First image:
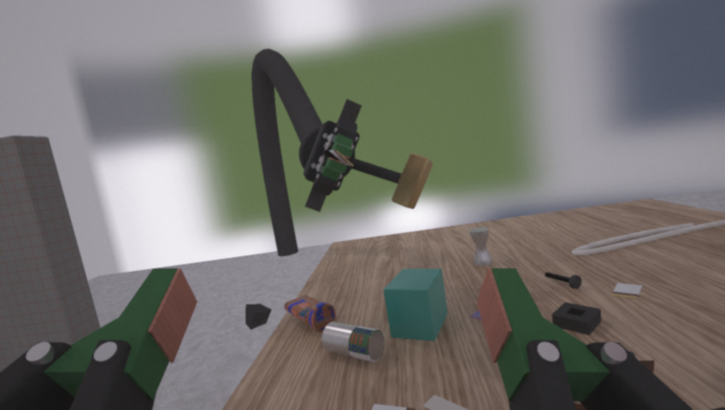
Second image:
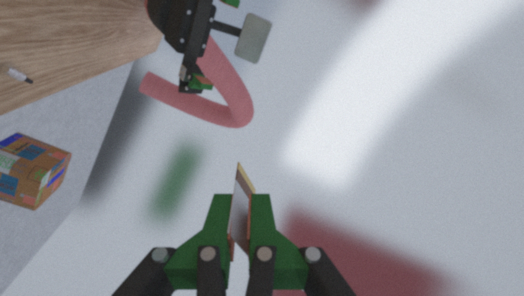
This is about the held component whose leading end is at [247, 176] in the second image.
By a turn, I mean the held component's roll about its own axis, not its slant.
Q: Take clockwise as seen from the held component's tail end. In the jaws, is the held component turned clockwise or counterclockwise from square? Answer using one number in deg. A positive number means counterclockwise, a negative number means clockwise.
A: +20

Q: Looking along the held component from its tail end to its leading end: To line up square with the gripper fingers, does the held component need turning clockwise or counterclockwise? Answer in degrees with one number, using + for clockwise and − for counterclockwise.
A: +20

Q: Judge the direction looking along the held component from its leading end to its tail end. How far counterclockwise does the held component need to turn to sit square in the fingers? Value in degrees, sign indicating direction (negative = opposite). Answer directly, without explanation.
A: +20
